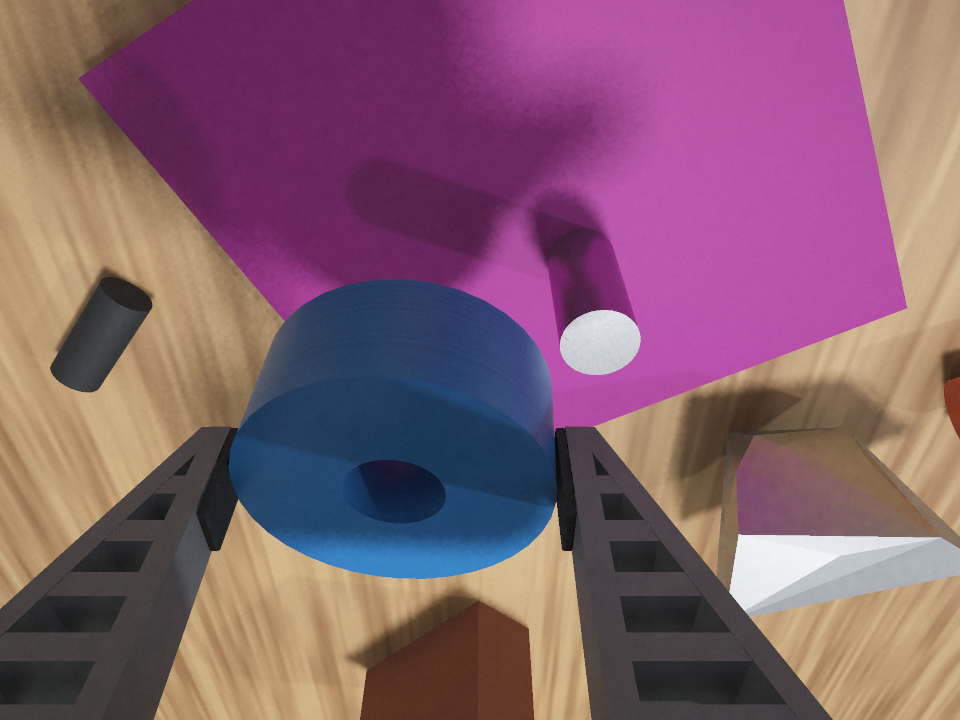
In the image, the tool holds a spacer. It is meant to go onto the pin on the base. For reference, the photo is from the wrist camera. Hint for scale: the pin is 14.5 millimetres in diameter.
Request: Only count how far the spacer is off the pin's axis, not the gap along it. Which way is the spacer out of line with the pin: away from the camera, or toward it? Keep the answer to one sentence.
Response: It is out of line toward the camera.

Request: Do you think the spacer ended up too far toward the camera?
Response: Yes

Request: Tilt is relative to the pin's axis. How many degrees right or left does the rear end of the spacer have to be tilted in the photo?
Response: 3° right.

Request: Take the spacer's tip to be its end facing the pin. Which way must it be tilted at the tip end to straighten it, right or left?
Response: left

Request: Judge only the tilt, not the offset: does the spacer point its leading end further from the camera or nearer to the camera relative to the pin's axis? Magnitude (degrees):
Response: 5° nearer

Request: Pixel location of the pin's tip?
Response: [600, 343]

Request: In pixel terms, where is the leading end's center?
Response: [409, 393]

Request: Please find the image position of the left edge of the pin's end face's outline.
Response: [559, 345]

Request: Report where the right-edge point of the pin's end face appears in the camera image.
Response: [640, 341]

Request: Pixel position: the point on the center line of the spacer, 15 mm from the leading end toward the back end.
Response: [398, 465]

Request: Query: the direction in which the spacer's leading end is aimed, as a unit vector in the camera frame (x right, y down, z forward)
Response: [0.04, -0.67, 0.74]

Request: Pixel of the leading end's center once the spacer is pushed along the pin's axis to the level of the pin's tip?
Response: [416, 341]
